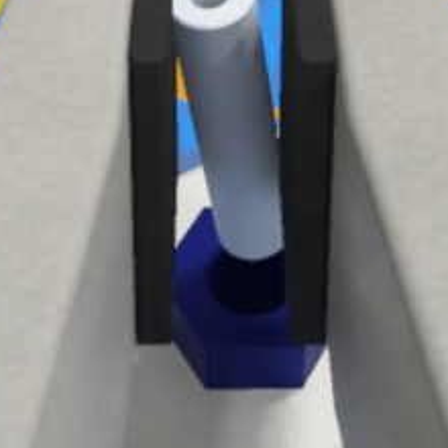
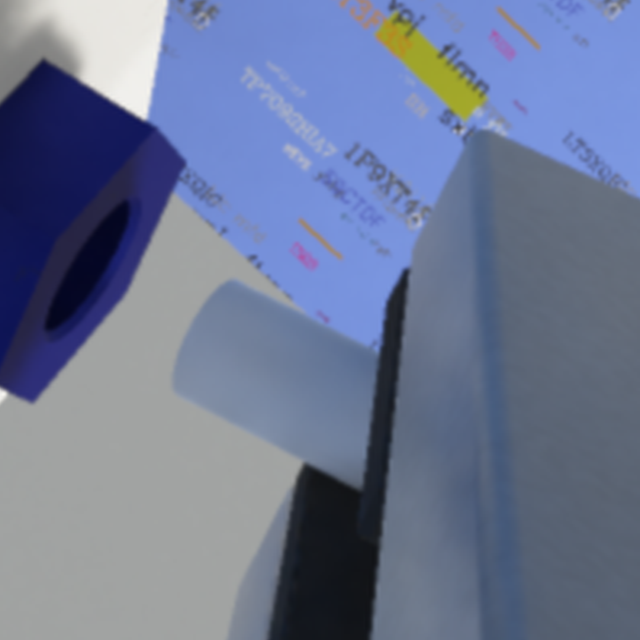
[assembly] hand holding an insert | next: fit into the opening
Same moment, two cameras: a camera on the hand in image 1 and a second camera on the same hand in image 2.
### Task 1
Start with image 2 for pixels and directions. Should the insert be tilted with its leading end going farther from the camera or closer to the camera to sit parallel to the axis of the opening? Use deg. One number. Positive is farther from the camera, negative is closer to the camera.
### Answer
-7
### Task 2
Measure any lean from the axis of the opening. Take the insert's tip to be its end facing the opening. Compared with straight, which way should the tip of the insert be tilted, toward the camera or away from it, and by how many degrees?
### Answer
Toward the camera, 7°
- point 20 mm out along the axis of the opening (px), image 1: (257, 119)
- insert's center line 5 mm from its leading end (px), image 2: (298, 384)
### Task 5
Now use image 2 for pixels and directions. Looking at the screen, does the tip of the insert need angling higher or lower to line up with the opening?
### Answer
Higher
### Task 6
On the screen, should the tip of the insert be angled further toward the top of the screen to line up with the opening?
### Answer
Yes
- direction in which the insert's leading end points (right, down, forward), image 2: [-0.88, -0.43, 0.21]
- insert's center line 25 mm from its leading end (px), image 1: (217, 33)
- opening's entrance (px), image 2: (93, 269)
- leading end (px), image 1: (254, 226)
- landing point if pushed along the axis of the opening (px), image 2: (95, 269)
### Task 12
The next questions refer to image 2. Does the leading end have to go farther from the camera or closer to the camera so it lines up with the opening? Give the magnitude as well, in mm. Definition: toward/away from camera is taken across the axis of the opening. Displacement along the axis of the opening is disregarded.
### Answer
closer, 0.2 mm
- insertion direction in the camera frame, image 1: [0.00, 0.72, 0.69]
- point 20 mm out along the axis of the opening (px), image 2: (452, 490)
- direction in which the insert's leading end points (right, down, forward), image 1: [0.12, 0.67, 0.73]
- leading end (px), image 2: (207, 338)
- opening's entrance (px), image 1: (252, 274)
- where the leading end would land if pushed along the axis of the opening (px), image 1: (253, 271)
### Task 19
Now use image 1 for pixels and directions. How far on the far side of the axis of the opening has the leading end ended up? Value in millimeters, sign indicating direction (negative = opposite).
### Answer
0.2
